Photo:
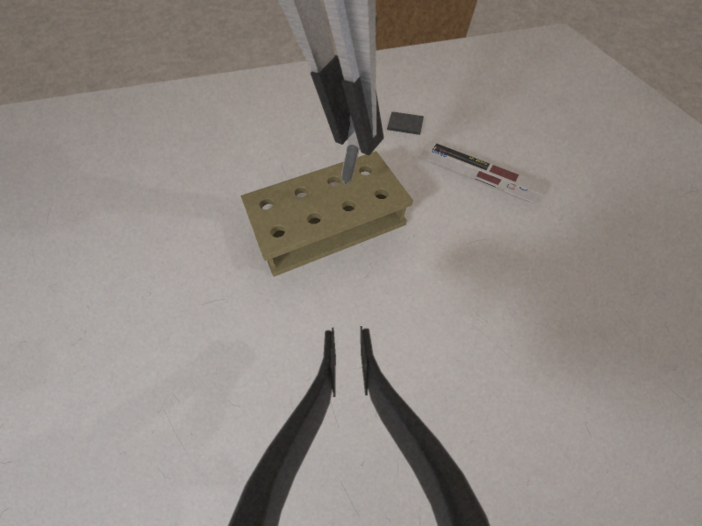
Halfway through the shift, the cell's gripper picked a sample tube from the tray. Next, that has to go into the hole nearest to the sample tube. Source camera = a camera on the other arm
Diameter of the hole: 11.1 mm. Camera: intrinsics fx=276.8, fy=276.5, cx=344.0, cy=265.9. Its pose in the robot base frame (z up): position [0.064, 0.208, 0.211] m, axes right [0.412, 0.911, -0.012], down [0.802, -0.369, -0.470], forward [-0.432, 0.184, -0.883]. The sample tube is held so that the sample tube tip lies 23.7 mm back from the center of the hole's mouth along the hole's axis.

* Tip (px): [345, 183]
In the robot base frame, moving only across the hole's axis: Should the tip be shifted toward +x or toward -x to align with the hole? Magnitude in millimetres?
+x, 1 mm
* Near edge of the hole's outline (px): [348, 210]
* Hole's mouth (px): [348, 205]
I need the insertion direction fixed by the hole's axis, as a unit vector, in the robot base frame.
[0.00, 0.00, -1.00]
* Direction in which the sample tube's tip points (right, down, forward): [-0.13, 0.35, 0.93]
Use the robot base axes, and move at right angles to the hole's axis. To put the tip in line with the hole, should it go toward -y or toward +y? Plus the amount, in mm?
+y, 2 mm
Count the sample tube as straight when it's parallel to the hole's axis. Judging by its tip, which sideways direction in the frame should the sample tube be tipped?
Right
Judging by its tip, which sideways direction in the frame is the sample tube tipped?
Left
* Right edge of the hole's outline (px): [355, 205]
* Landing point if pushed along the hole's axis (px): [345, 205]
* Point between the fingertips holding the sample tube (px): [358, 140]
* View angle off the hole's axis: 40°
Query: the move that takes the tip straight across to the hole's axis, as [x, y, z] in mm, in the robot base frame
[1.4, 1.9, 0.0]
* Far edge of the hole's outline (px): [348, 200]
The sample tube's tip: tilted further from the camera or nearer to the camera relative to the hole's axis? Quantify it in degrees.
Further, 7°
